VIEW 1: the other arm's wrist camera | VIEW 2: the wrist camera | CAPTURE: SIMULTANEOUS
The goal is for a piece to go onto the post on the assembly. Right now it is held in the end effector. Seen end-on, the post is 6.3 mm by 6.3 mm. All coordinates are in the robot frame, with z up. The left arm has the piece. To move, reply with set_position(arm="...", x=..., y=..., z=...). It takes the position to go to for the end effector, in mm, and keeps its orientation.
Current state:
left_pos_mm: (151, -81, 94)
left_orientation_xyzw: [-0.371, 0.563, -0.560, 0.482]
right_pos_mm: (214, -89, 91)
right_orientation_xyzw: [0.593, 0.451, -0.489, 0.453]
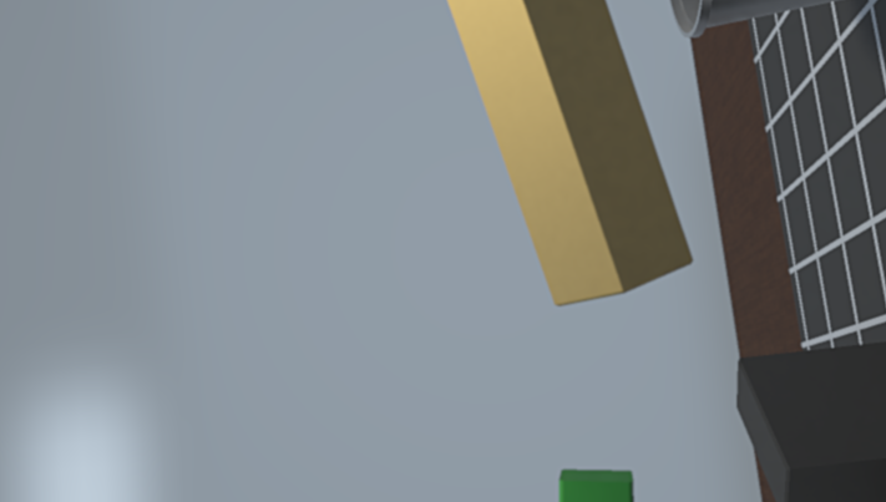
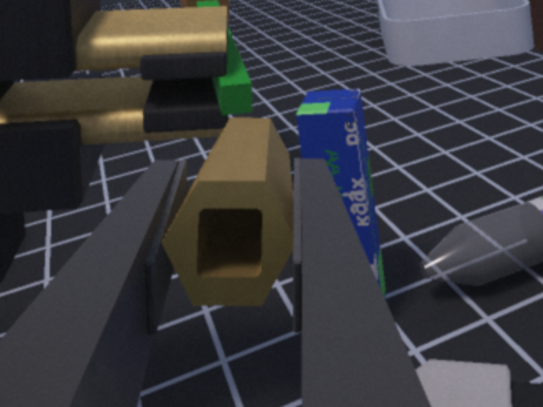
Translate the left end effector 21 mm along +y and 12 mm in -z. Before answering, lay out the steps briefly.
Now at (151, -81, 94)
Move by (0, 21, -12)
x: 151 + 0 = 151
y: -81 + 21 = -60
z: 94 - 12 = 82
Final answer: set_position(arm="left", x=151, y=-60, z=82)
